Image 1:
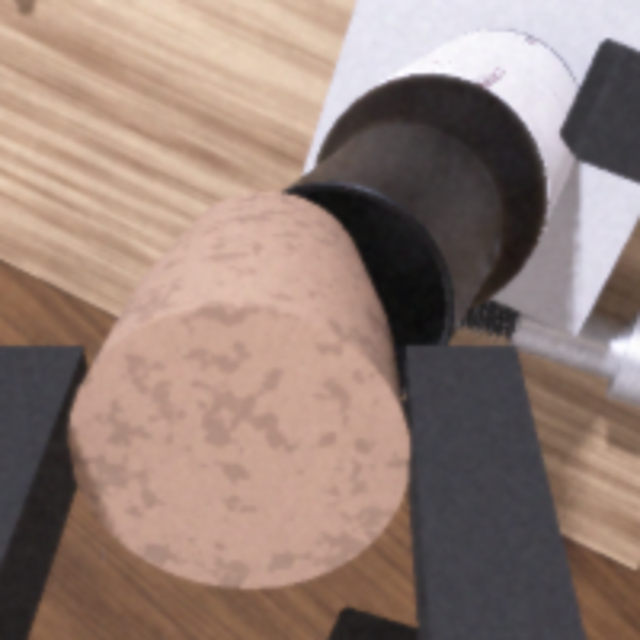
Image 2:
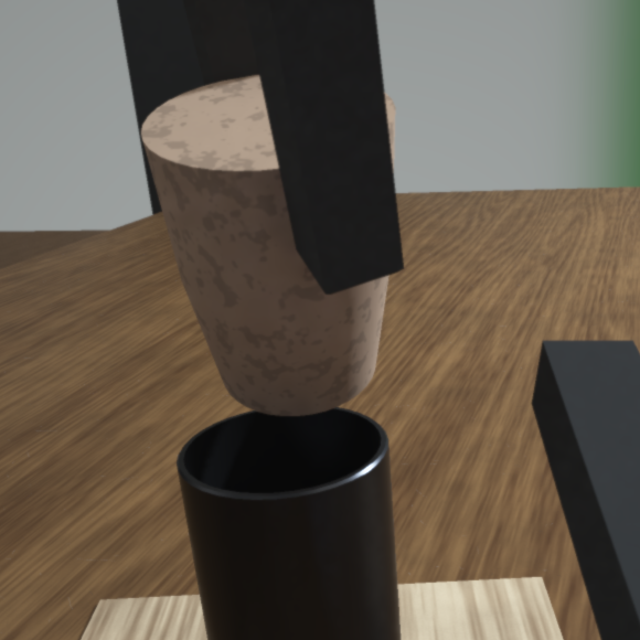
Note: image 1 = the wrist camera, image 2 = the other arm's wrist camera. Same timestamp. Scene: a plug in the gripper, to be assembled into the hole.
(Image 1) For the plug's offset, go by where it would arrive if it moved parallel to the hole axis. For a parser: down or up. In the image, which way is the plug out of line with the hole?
up
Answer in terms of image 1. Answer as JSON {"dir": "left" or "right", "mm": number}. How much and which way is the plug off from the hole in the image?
{"dir": "left", "mm": 7}
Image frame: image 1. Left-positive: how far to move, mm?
-7 mm
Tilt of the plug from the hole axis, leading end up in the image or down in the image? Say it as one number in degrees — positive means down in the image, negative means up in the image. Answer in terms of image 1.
-5.0
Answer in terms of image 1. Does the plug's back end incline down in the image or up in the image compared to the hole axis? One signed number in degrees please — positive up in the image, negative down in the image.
-5.0
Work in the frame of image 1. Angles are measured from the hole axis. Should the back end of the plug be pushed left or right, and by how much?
Left, 16.6°
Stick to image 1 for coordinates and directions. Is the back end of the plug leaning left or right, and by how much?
Right, 16.6°
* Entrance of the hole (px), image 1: [337, 301]
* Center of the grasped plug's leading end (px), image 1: [268, 283]
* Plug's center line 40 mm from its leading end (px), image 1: [243, 437]
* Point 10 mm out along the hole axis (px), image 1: [316, 325]
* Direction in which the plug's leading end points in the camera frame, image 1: [0.00, -0.55, 0.84]
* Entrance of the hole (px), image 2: [282, 445]
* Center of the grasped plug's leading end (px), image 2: [299, 365]
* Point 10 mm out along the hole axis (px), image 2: [276, 391]
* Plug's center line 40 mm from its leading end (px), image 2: [272, 145]
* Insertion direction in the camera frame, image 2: [0.08, 0.92, 0.39]
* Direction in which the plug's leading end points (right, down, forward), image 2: [0.06, 0.76, 0.65]
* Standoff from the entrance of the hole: 11 mm
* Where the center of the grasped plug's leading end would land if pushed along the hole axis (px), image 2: [305, 424]
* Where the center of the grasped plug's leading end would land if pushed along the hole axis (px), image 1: [295, 259]
